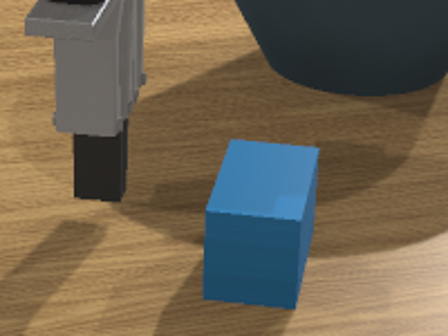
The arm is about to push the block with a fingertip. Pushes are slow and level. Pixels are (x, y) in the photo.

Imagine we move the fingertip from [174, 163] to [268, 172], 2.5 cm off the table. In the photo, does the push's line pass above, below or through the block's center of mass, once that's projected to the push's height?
Above it

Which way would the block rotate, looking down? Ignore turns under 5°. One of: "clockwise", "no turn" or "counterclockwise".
clockwise
